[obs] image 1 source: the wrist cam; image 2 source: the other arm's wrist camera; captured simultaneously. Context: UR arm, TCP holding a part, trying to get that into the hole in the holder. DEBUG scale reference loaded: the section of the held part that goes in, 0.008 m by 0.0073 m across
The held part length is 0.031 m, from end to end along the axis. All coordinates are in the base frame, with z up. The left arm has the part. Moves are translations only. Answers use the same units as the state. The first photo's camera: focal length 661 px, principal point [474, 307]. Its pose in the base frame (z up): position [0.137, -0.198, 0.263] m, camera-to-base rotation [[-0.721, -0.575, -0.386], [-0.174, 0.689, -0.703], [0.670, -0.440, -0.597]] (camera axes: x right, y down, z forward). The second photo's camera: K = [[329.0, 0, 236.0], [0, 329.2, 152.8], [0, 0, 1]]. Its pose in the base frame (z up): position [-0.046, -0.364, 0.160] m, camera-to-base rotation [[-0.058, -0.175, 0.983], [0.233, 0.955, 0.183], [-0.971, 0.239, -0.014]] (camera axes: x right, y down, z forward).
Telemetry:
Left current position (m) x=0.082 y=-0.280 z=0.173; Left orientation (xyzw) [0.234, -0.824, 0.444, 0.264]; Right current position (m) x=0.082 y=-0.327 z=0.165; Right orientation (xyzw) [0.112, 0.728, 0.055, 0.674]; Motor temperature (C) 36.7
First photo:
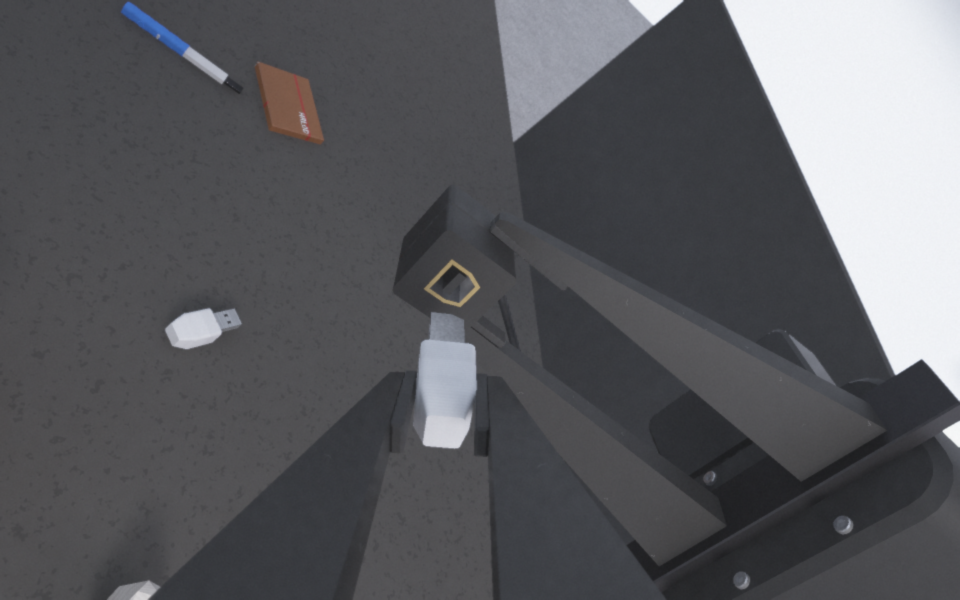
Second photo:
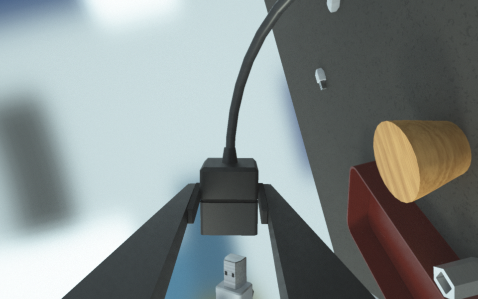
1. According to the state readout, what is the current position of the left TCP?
x=0.082 y=-0.280 z=0.173
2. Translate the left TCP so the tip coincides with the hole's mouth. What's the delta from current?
x=0.000 y=-0.015 z=-0.002
